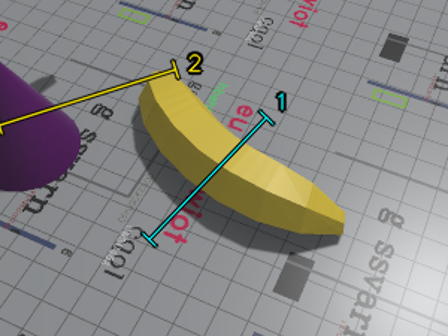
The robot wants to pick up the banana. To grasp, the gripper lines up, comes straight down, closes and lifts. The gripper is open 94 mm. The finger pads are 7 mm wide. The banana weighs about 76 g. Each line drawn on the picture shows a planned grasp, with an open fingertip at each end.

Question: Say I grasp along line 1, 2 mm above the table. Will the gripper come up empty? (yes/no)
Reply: no
